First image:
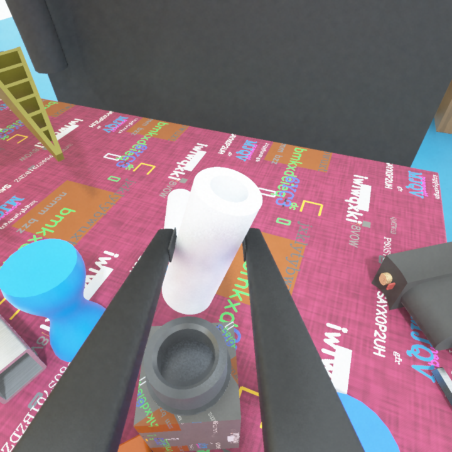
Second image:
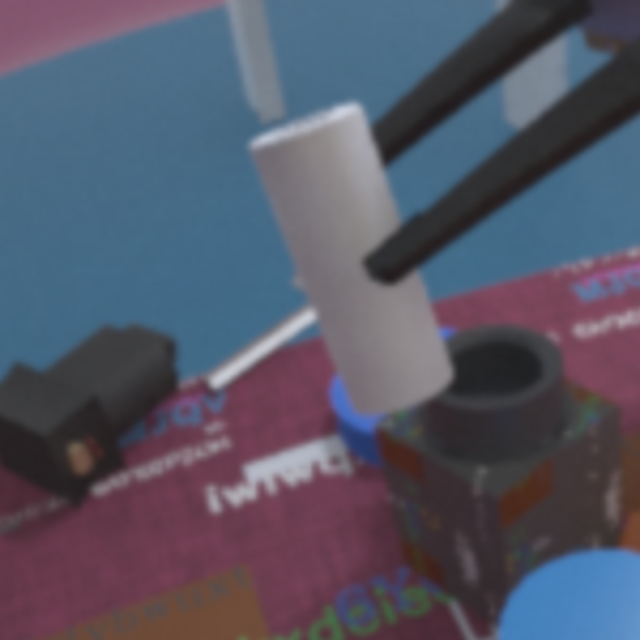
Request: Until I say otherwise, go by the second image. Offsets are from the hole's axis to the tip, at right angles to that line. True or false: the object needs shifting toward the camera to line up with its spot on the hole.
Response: False
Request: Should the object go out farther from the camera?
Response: Yes
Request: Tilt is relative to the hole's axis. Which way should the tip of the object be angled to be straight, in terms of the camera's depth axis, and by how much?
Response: Away from the camera, 15°
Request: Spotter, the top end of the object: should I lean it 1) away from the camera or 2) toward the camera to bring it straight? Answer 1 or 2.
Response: 2
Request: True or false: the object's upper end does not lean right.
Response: true
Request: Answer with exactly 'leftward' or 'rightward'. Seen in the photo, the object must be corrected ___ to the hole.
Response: rightward
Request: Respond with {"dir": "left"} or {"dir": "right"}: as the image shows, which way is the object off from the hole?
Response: {"dir": "left"}
